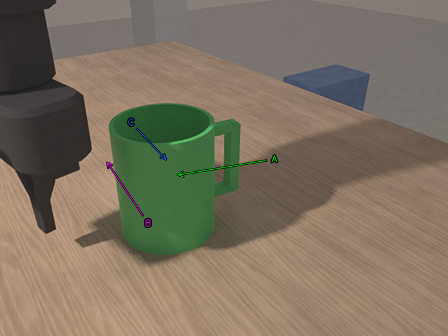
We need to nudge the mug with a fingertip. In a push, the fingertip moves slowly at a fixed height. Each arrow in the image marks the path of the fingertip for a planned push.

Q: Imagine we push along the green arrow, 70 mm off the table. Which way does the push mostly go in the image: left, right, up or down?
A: left

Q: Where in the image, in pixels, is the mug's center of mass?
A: [172, 182]

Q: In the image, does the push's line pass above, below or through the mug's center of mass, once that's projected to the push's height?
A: Below it

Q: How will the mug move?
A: It slides, and turns clockwise by about 30° (seen from above).
